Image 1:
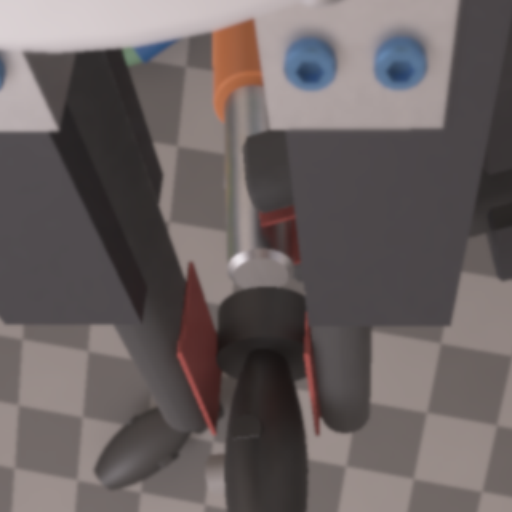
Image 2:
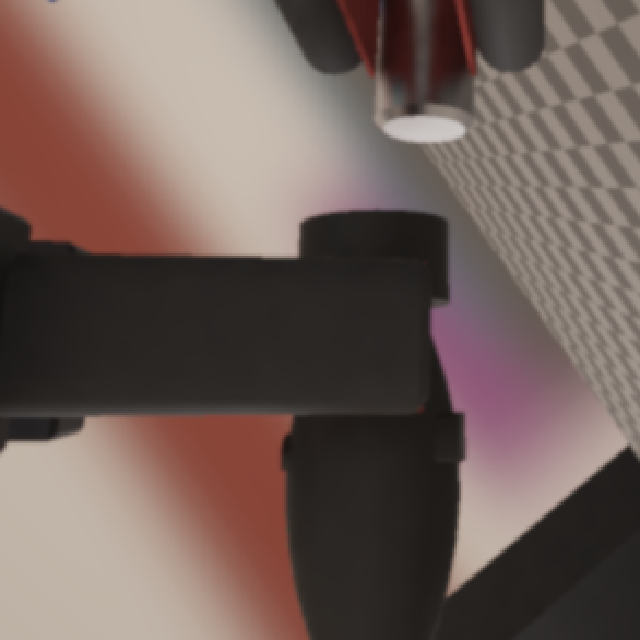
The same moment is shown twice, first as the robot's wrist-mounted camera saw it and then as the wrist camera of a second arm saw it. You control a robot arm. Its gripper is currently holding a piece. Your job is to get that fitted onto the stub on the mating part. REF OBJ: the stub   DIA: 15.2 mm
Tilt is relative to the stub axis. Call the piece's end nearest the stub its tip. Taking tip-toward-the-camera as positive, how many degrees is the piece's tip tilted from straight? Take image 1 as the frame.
3 degrees

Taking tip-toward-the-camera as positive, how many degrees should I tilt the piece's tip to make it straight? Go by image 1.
-3 degrees

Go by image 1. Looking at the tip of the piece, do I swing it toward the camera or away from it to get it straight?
Away

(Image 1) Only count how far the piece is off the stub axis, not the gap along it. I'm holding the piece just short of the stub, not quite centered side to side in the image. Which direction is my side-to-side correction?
Leftward.

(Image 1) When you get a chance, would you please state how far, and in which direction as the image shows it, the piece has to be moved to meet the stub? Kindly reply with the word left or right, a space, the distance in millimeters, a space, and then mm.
left 1.2 mm

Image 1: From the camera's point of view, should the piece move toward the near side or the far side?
Toward the far side.

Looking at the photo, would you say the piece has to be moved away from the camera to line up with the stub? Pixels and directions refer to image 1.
Yes

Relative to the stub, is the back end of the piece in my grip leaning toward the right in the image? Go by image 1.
No

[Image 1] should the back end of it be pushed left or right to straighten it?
right

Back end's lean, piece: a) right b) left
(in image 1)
b
